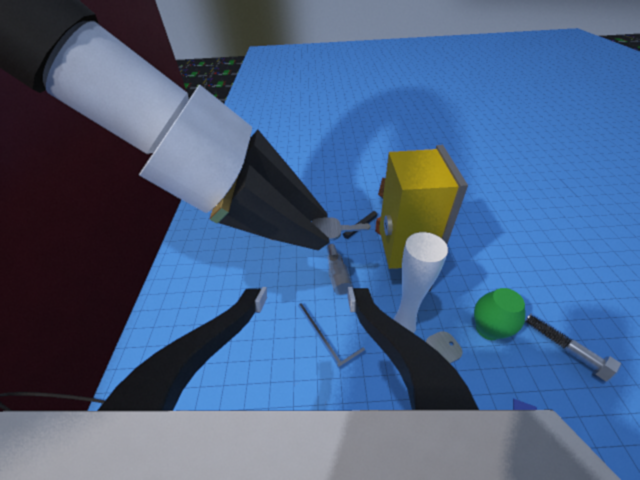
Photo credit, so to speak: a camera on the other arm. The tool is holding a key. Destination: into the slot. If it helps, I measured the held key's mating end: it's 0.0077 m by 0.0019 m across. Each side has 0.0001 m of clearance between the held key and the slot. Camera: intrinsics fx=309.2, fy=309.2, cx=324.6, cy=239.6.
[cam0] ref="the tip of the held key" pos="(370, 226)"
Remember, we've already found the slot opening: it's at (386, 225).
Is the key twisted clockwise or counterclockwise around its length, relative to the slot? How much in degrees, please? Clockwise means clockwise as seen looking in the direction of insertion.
Can't tell exactly from this view: probably between 40 deg clockwise and 14 deg counterclockwise. A closer look or another angle would help.

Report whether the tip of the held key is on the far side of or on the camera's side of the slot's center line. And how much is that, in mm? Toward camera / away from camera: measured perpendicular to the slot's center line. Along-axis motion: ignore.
Hard to tell from this view: probably between 8 mm to the camera's side and 11 mm to the far side. A closer look or another angle would help.

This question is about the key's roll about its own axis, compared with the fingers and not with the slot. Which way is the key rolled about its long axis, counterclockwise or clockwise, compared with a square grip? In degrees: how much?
Hard to tell from this view: probably between 41 deg clockwise and 14 deg counterclockwise. A closer look or another angle would help.

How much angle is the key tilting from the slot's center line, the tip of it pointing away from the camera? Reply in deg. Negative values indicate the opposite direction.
0
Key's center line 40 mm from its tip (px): (325, 229)
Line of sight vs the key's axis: 81 deg
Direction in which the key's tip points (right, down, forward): [1.00, -0.06, 0.00]
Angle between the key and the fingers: 47 deg
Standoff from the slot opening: 14 mm
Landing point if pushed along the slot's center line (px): (386, 225)
